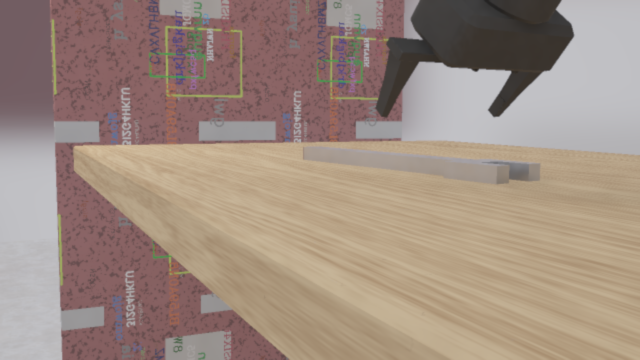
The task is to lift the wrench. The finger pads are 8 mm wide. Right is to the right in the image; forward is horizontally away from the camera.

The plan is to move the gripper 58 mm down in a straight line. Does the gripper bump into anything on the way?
Yes
